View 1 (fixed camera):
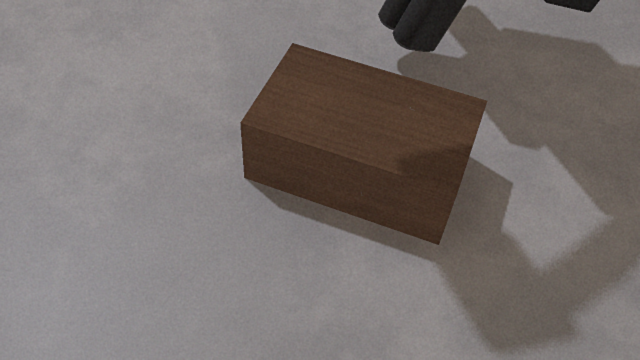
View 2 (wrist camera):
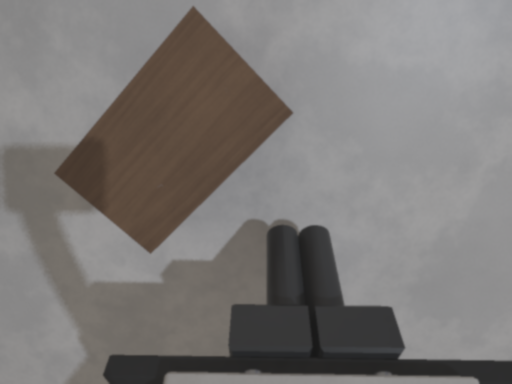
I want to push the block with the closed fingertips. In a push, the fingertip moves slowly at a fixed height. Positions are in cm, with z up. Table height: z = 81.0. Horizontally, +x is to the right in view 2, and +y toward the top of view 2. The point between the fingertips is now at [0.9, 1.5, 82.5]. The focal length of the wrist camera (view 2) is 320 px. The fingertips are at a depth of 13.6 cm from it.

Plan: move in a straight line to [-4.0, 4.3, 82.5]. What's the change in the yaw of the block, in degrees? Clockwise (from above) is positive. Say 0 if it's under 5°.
29

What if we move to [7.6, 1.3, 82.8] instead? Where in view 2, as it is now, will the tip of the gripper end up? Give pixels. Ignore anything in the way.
[458, 246]

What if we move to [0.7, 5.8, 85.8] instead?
[307, 152]
